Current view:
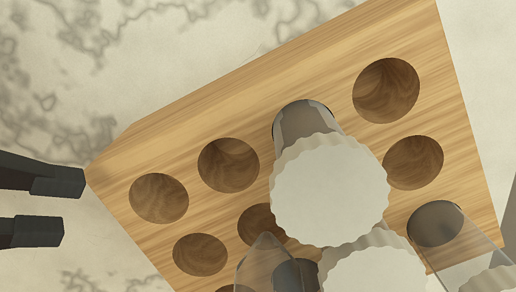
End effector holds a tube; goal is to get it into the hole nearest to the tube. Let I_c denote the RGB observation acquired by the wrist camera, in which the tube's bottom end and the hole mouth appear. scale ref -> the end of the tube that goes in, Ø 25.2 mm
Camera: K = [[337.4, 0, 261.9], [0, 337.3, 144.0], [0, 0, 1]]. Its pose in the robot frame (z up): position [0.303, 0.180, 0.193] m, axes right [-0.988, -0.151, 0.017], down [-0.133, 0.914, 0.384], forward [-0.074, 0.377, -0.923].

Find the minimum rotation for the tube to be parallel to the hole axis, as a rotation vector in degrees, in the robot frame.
[0, 0, 0]
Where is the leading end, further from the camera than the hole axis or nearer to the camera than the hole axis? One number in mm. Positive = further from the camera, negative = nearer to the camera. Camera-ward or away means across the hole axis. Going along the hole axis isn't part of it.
0.3
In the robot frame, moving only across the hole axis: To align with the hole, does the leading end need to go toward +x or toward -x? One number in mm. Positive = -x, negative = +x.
-0.2
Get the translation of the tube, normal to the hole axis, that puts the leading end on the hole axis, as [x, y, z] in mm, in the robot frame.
[0.2, -0.2, 0.0]
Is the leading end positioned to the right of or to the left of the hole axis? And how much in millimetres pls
0.1 mm right
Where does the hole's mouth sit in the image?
[265, 227]
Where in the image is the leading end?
[266, 237]
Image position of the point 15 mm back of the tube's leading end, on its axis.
[267, 261]
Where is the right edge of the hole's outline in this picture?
[294, 225]
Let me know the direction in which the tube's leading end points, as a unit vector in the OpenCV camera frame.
[-0.02, -0.39, 0.92]
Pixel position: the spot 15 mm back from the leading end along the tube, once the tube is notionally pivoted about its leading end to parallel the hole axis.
[267, 261]
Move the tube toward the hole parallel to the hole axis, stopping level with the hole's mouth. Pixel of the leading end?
[266, 227]
